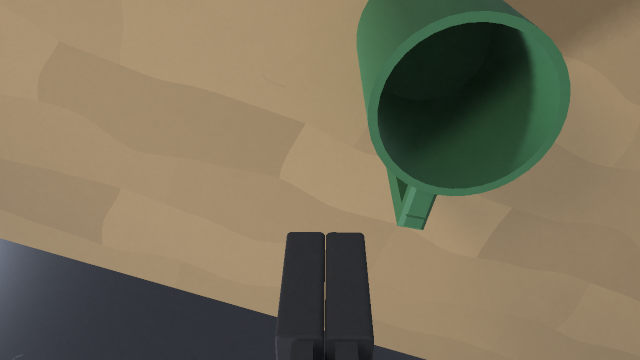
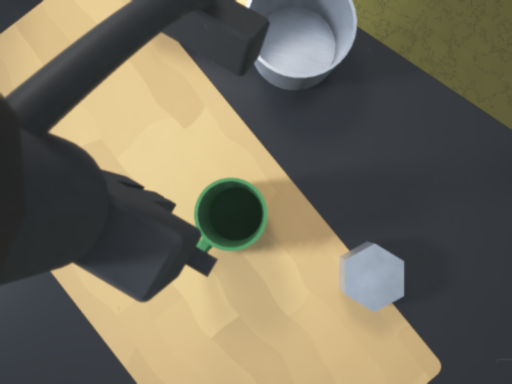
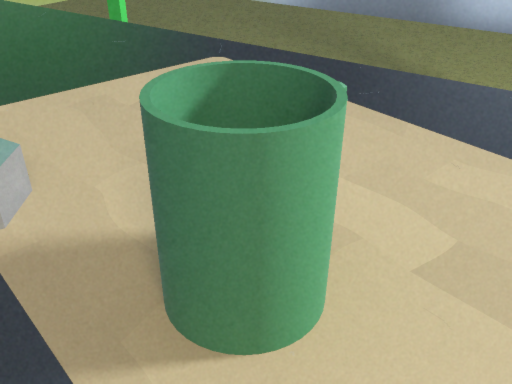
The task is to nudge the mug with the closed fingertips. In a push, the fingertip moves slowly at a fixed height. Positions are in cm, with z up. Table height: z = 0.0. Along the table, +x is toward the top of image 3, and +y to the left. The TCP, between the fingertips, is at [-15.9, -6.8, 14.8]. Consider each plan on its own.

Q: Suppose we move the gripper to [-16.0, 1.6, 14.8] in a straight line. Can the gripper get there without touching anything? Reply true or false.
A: true

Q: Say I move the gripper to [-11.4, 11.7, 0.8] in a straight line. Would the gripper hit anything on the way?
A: Yes.

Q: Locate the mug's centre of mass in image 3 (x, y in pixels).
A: [254, 208]

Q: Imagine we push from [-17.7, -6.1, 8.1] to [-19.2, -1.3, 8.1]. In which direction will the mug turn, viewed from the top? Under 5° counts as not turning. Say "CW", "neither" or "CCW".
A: CW

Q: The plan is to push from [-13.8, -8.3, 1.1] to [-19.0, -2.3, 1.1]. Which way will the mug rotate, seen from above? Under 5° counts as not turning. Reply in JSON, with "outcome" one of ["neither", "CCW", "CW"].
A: {"outcome": "CW"}

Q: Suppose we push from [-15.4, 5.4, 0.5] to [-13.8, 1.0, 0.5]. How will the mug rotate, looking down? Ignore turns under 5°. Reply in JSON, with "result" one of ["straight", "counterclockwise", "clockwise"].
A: {"result": "clockwise"}
